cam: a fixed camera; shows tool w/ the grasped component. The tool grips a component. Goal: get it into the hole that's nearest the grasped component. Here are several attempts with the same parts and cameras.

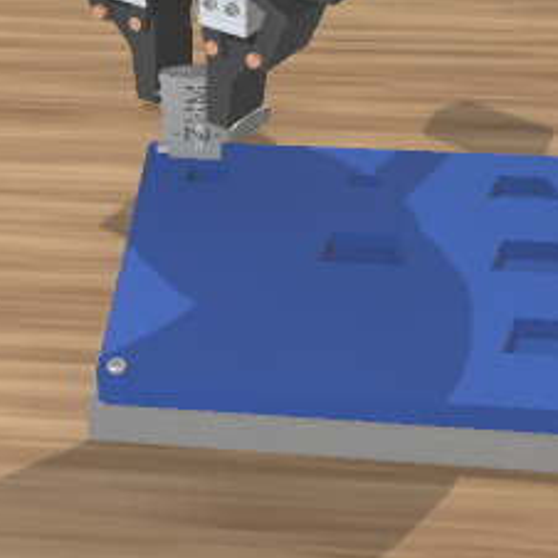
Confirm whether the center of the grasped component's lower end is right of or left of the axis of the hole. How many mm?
4.4 mm left
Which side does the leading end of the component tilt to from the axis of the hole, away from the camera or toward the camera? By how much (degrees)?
0°
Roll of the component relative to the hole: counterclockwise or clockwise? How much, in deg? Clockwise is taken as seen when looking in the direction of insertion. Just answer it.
0°
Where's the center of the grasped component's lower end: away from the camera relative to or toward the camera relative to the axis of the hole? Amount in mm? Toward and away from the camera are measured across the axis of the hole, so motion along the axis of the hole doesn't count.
0.3 mm toward
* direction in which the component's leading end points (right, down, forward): [0.04, 0.86, 0.50]

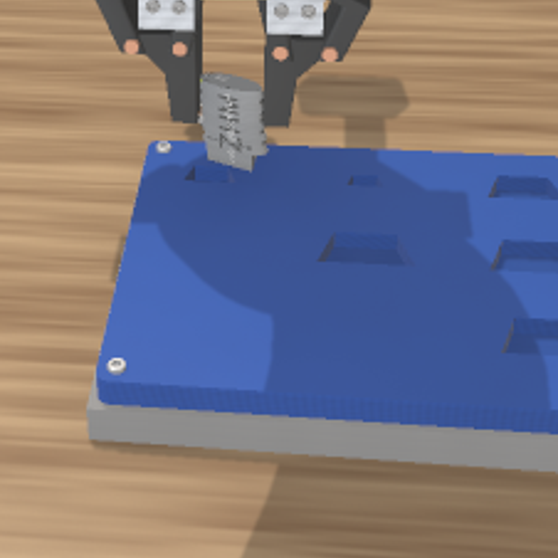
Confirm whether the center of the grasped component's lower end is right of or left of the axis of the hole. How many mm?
8.6 mm right
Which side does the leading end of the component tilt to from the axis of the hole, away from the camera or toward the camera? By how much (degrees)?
2° away
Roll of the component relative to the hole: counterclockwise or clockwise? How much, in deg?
24° clockwise
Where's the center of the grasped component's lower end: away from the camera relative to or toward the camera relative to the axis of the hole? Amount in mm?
2.5 mm away
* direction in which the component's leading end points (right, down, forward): [0.09, 0.84, 0.53]

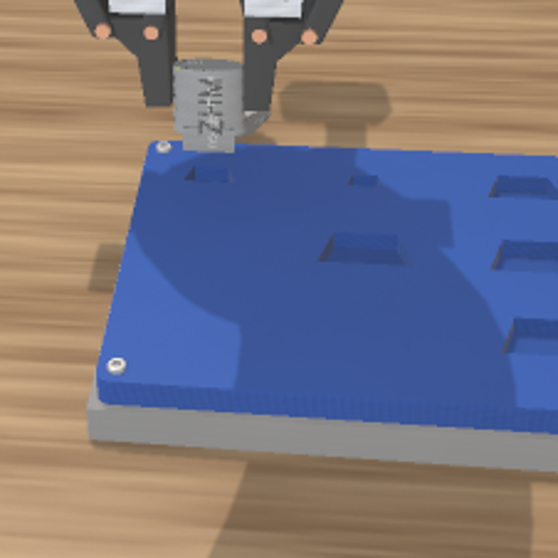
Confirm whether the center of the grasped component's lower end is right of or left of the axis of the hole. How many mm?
0.0 mm
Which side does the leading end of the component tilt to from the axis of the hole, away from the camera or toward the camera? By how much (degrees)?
0°
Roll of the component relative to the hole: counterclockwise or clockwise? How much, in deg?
0°
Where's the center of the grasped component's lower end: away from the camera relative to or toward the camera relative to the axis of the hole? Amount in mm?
0.0 mm
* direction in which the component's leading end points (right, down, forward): [0.04, 0.86, 0.50]

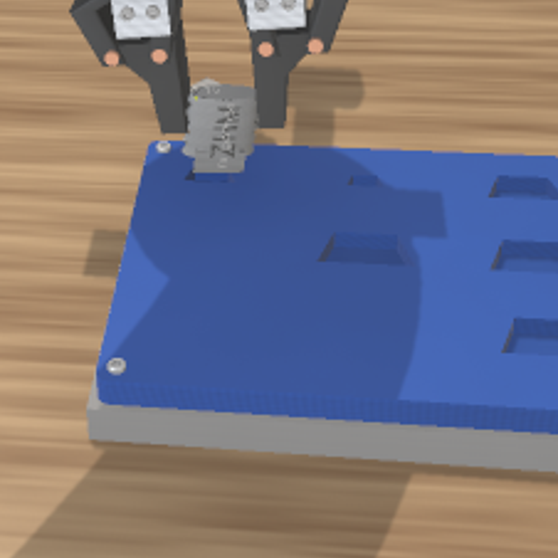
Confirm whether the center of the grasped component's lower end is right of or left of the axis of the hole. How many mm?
1.9 mm right
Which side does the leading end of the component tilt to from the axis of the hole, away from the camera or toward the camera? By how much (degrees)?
7° away
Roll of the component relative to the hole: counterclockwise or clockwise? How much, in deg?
14° counterclockwise
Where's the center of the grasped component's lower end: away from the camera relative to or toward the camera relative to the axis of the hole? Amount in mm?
0.3 mm away
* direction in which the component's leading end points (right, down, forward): [-0.07, 0.80, 0.60]

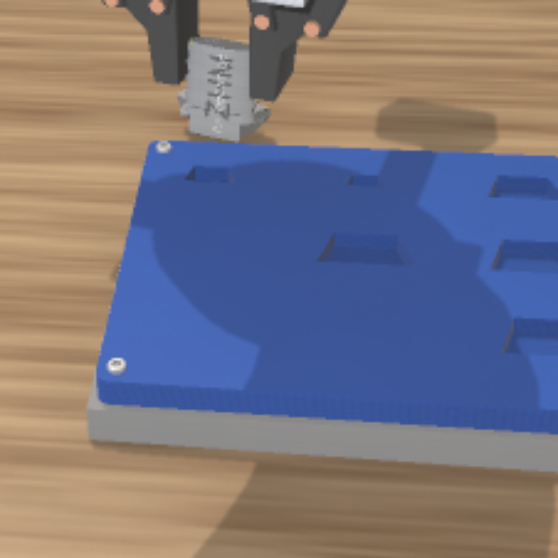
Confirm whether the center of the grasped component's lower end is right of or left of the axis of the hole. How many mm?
2.7 mm right
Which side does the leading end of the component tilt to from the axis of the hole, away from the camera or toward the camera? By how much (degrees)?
8° toward
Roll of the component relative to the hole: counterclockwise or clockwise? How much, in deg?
15° clockwise
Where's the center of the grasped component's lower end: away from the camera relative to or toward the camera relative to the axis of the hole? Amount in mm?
8.4 mm toward
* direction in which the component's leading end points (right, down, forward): [-0.03, 0.92, 0.38]
